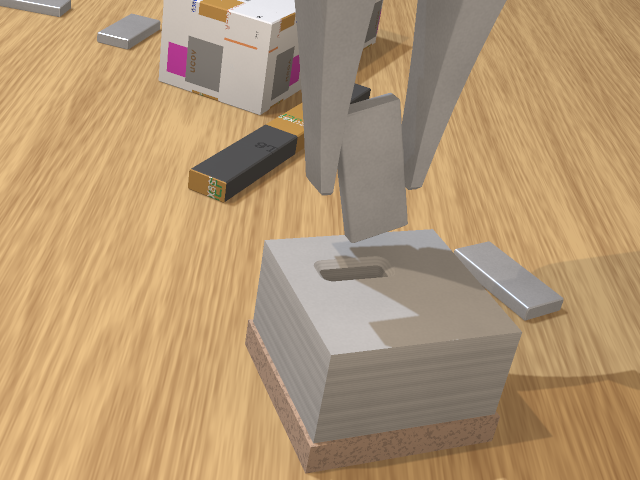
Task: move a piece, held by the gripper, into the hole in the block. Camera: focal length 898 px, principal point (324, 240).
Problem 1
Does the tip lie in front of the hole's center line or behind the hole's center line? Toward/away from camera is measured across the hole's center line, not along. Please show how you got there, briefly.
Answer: Tip at (376, 230), hole at (355, 268)
Gap along the axis ≈ 6.2 mm
Pushed straight in, it lands at (372, 247)
Its miss has a component of 23.9 px away from the viewer
Scale that way ≈ 1.76 px/mm
Offset = 23.9 / 1.76 = 13.6 mm
Final answer: behind

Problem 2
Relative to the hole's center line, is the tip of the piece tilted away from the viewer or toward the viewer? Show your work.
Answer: If it were straight, the piece would be seen about 61° from end-on
It's seen about 55° from end-on
Its upper end leans 61 - 55 = 6° toward the viewer, so its tip points away from the viewer
Final answer: away

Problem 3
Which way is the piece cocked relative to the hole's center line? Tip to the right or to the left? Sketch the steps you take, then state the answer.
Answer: Tip at (376, 230)
30 mm back along its center line: (368, 142)
If it were straight, that would be at (396, 138)
The difference has a component of 26.1 px to the left
At about 3.59 px/mm, that's 26.1 / 3.59 = 7.3 mm
Its upper end leans asin(7.3 / 30) = 14° that way, so its tip points to the right
Final answer: right

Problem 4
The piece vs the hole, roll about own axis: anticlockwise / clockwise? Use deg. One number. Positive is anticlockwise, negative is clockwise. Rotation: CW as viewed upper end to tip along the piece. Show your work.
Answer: Across its tip, its midline runs from (349, 239) to (403, 221)
Matched to the hole, that would run from (348, 238) to (403, 221)
So it's rolled about 2° anticlockwise
Final answer: 2

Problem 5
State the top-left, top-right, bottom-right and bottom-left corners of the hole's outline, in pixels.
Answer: (319, 264), (381, 259), (390, 272), (327, 277)

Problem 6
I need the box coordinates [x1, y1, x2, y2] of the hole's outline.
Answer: [319, 259, 390, 277]

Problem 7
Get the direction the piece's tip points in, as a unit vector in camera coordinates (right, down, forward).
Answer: [0.10, 0.81, 0.58]

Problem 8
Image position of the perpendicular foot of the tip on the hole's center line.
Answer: (358, 250)

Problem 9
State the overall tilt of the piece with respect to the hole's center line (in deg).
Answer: 16°
